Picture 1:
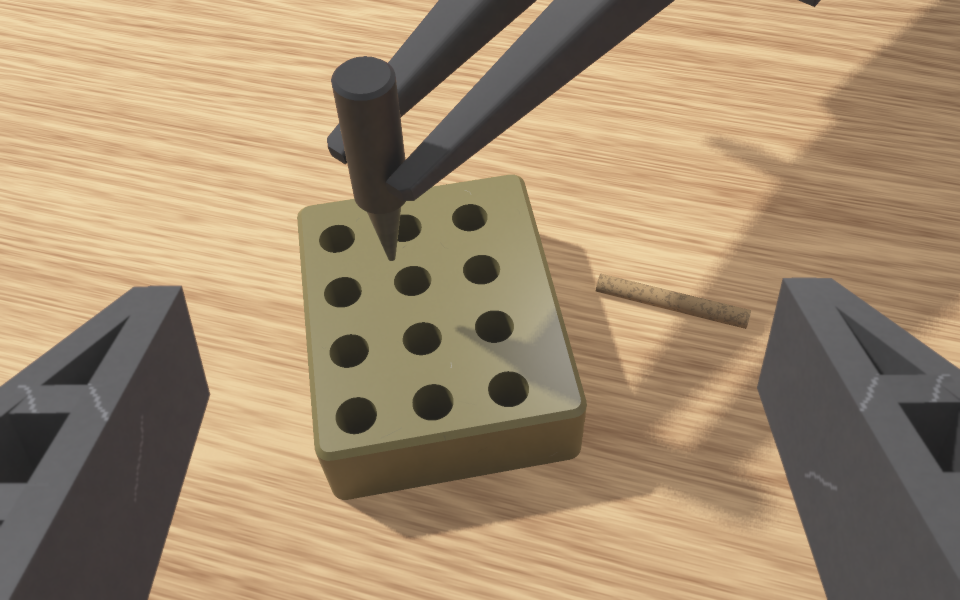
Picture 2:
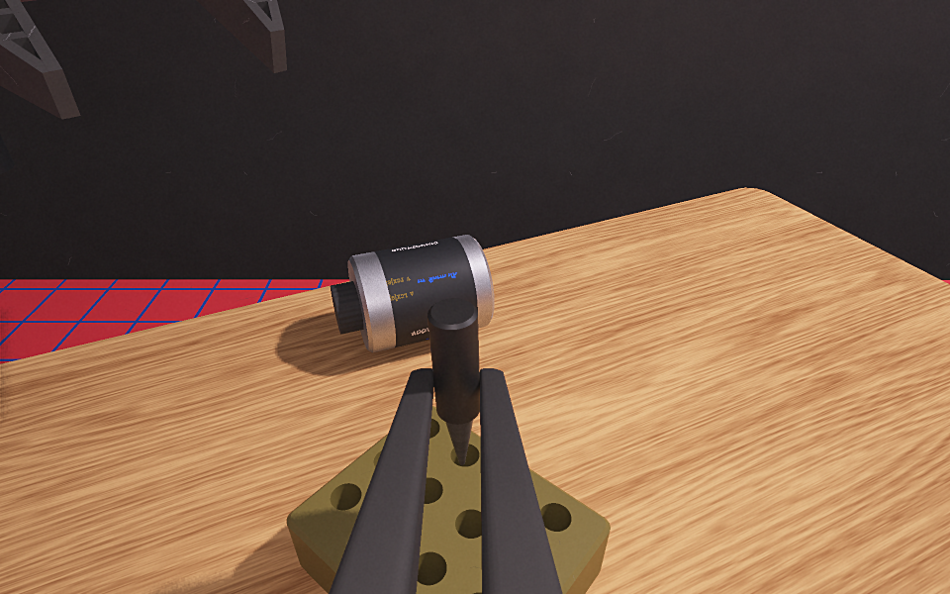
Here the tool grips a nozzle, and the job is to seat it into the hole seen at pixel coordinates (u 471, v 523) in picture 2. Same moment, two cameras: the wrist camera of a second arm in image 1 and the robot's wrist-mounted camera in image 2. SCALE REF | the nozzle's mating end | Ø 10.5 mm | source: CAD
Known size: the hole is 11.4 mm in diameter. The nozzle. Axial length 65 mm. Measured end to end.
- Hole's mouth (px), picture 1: (412, 280)
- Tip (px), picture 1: (391, 258)
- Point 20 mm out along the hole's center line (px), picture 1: (405, 238)
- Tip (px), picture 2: (462, 462)
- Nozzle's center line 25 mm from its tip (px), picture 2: (458, 412)
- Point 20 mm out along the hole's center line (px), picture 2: (471, 488)
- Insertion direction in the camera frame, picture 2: [0.00, 0.81, 0.59]
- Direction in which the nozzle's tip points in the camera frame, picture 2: [0.03, 0.81, 0.59]
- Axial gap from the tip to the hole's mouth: 22.4 mm
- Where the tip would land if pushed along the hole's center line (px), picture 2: (462, 501)
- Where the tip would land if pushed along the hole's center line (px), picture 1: (400, 304)

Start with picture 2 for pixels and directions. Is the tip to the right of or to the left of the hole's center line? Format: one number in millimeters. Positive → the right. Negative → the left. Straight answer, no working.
-2.9

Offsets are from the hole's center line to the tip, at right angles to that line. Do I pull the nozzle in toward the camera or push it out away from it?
Pull it in toward the camera, 8.8 mm.

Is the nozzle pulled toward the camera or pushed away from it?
pushed

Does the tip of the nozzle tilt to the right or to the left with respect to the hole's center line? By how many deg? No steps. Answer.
2° right

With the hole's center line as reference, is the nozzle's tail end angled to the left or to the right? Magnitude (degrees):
2° left

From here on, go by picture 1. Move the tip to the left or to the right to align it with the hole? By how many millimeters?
4.8 mm right

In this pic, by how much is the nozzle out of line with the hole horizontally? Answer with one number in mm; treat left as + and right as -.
+4.8 mm
